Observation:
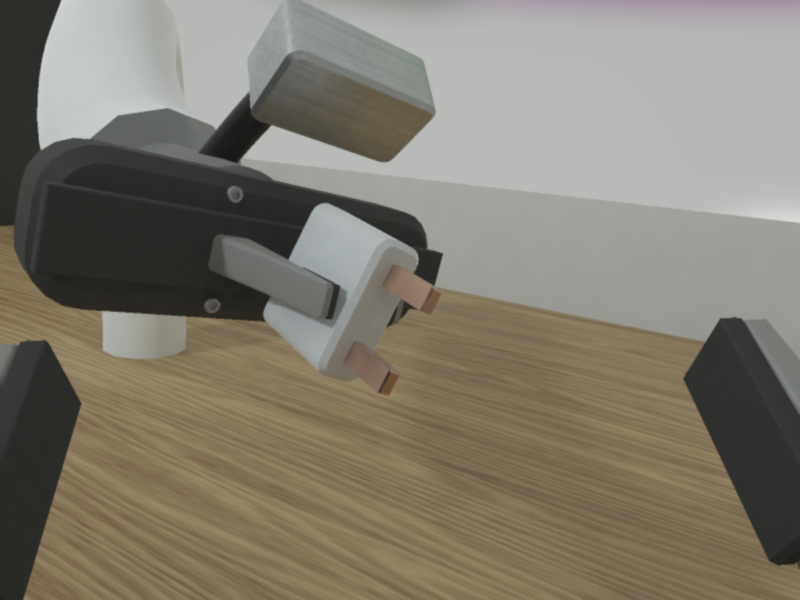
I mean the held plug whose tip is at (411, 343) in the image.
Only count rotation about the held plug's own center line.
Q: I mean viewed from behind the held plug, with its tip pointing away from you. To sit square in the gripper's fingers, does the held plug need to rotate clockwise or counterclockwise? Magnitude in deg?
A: clockwise, 12°
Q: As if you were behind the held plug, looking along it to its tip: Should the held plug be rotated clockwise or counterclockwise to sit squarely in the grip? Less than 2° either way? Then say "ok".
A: clockwise
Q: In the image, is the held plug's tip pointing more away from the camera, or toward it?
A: toward
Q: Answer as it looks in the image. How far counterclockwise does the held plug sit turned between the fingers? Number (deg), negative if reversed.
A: -12
